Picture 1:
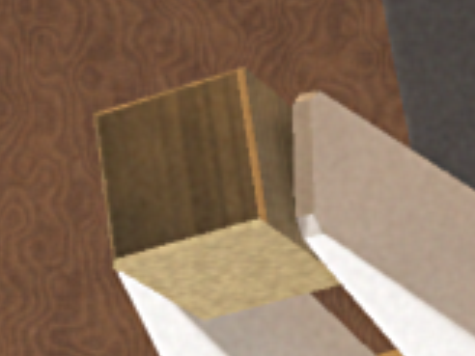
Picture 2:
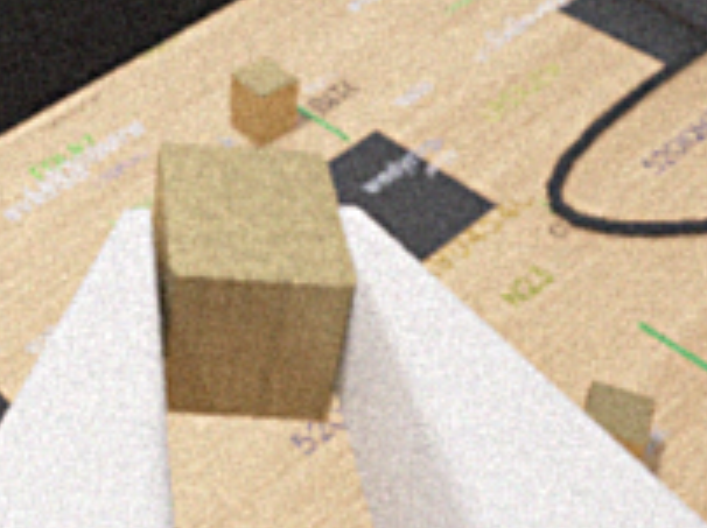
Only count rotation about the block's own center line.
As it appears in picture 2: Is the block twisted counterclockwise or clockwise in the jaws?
clockwise
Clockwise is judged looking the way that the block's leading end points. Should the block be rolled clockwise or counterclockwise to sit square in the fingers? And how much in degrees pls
5° counterclockwise
